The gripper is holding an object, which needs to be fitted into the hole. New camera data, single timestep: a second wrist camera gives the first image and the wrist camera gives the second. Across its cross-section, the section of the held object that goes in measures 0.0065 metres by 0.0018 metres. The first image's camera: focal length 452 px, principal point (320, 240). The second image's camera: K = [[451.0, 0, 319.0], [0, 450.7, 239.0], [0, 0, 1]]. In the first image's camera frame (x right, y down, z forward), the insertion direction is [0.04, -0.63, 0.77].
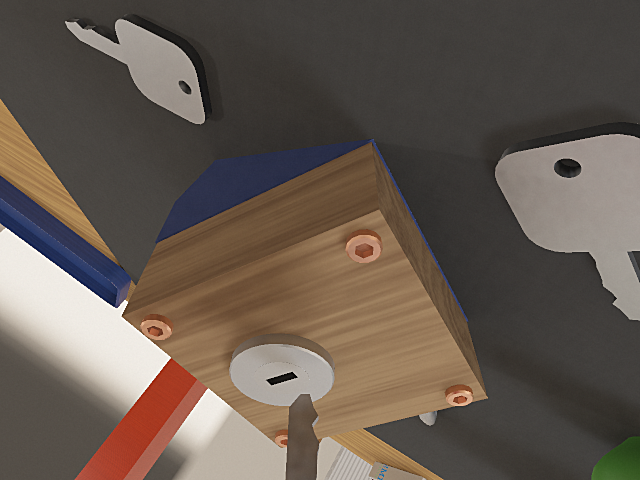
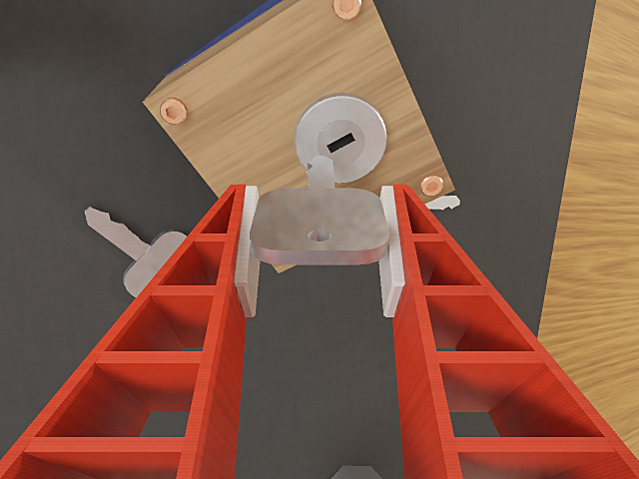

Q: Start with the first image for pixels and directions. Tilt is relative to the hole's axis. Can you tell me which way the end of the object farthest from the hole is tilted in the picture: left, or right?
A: Right
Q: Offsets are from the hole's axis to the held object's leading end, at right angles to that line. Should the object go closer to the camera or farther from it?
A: Farther
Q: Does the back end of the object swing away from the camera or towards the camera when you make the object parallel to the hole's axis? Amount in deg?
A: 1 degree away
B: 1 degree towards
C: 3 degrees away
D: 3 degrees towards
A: D
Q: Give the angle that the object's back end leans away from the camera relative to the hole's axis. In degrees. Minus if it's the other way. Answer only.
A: 3
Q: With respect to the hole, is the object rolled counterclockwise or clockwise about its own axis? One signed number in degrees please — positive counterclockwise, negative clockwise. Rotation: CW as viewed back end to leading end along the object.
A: -29
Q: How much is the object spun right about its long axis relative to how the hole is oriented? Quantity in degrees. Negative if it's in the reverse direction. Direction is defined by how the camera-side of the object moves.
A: 29
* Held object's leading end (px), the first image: (305, 396)
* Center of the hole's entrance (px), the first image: (281, 378)
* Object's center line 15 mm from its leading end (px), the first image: (303, 469)
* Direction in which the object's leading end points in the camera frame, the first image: [0.00, -0.68, 0.74]
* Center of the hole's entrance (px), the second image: (340, 142)
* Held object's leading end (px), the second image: (319, 159)
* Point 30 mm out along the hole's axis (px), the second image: (352, 199)
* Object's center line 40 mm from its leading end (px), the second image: (319, 241)
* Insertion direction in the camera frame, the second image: [-0.04, -0.56, 0.82]
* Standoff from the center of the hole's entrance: 5.4 mm
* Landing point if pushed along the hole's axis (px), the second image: (318, 150)
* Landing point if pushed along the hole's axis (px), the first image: (306, 374)
